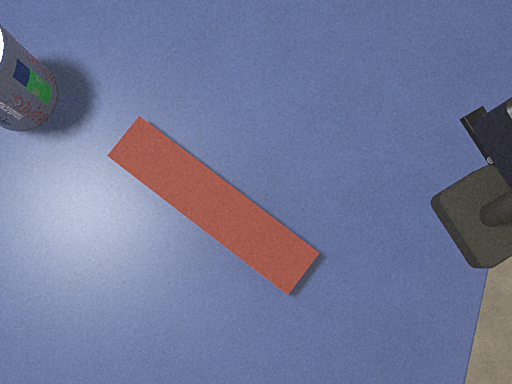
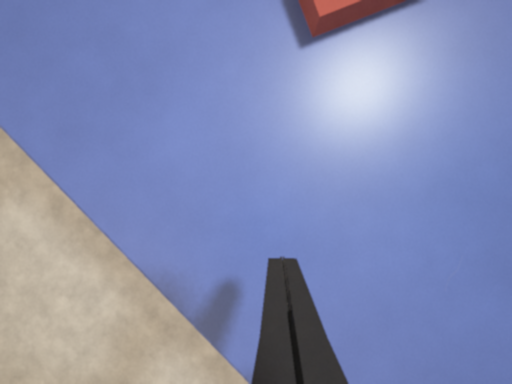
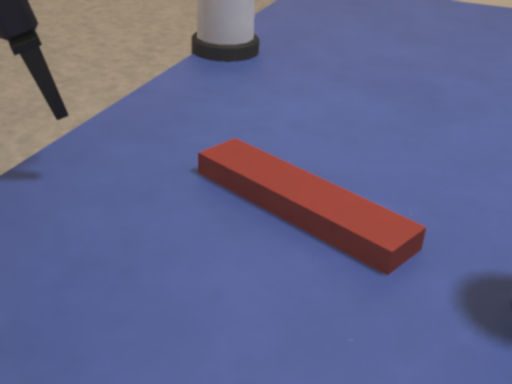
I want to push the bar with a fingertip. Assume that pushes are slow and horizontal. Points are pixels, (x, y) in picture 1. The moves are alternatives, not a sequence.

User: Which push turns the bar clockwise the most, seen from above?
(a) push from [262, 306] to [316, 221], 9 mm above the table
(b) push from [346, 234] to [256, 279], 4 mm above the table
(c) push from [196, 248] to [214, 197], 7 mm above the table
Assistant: (b)

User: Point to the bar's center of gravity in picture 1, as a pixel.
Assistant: [212, 205]
